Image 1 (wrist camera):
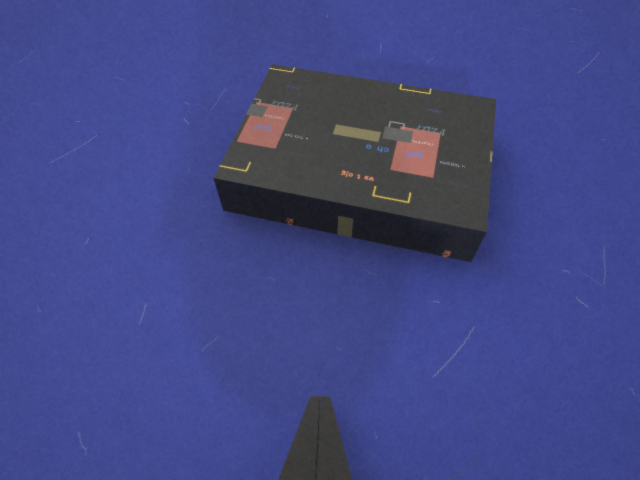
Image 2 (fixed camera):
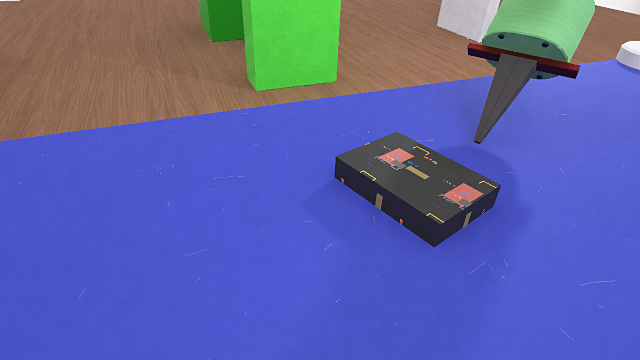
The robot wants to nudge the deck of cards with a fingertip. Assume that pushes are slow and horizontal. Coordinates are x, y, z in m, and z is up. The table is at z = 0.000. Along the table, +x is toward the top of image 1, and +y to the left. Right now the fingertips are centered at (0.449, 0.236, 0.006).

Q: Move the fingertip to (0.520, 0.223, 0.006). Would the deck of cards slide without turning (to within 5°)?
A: Yes

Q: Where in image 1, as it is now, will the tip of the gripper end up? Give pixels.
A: (356, 198)
